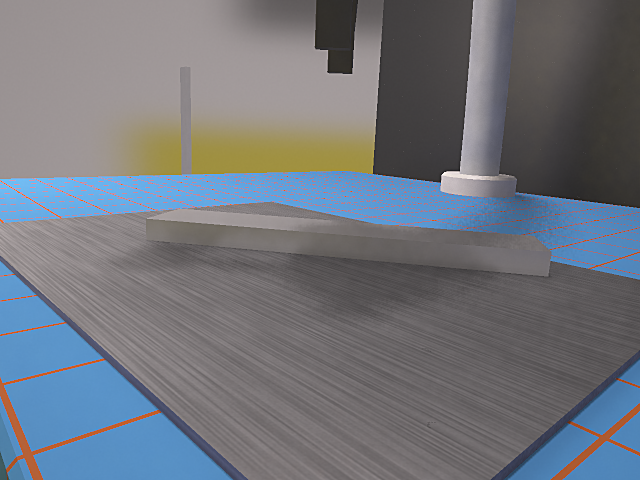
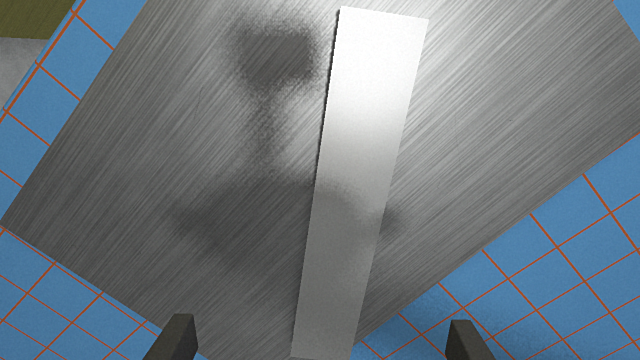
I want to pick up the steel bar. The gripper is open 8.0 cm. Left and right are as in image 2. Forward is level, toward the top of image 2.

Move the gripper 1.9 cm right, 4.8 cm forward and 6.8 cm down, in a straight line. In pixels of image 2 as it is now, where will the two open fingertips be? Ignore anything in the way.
(276, 134) and (451, 137)

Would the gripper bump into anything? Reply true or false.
false

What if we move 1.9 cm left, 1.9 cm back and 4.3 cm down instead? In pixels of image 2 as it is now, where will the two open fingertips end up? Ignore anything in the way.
(194, 288) and (368, 292)

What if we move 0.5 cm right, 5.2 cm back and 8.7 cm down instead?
(266, 285) and (395, 288)

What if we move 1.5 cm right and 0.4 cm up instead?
(239, 343) and (501, 349)
